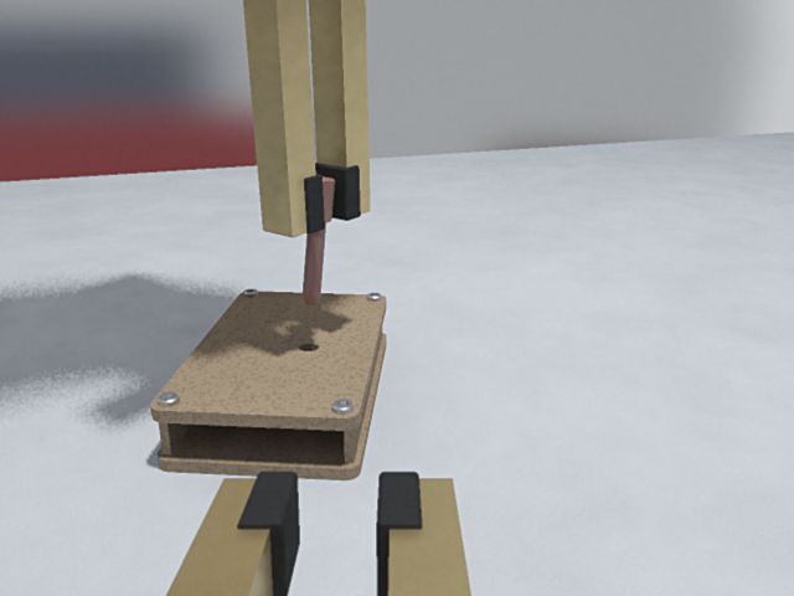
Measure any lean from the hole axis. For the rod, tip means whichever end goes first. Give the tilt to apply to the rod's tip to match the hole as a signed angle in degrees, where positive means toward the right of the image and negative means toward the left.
+6°

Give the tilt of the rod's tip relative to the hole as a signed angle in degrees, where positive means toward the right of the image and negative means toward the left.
-6°

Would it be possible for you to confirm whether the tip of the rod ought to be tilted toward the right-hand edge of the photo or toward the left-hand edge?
It ought to be tilted toward the right-hand edge.

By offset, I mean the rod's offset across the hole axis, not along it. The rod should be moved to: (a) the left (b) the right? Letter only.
a

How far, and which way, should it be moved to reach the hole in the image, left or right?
1.4 mm left

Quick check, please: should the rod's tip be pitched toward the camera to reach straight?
No

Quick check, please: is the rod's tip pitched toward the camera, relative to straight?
Yes
